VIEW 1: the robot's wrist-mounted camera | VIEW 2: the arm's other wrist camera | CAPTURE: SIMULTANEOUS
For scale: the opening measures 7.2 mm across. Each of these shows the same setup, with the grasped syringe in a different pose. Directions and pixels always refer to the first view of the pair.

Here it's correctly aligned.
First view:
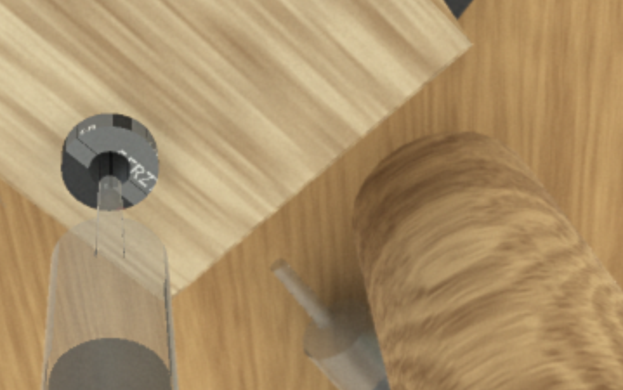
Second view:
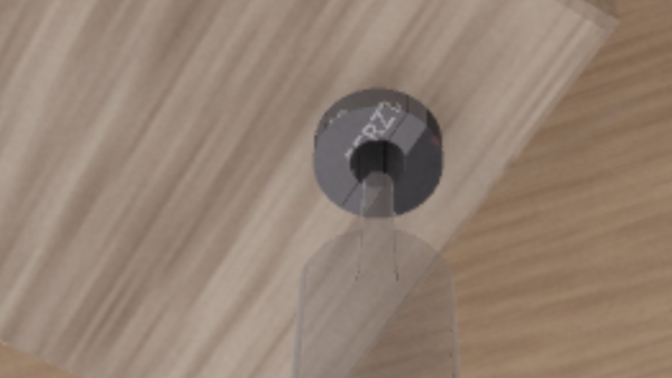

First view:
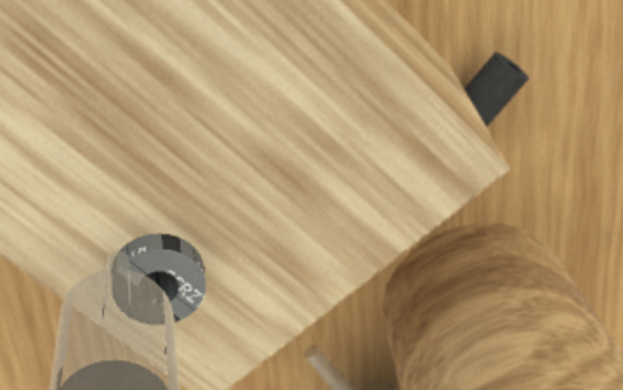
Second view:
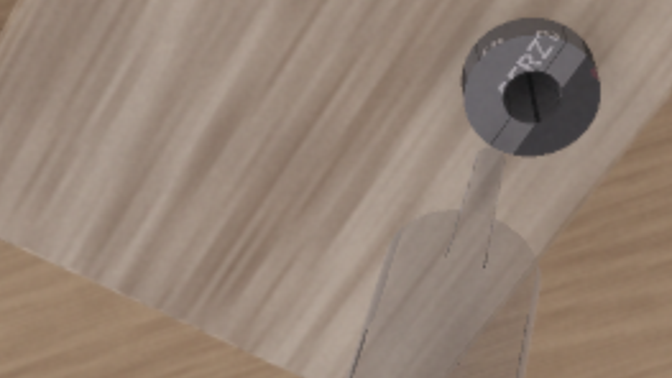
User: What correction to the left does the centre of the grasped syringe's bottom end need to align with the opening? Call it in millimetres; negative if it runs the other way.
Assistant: -6.8
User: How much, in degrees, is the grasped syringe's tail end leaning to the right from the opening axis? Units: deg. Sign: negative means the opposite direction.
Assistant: -1
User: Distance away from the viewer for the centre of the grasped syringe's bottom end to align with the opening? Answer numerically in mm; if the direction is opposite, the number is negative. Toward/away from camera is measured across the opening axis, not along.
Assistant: 6.6
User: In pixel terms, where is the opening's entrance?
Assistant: (158, 287)
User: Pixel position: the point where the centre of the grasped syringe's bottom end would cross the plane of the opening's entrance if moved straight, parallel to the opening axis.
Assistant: (118, 258)
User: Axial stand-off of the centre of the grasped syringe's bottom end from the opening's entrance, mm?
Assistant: 0.7 mm
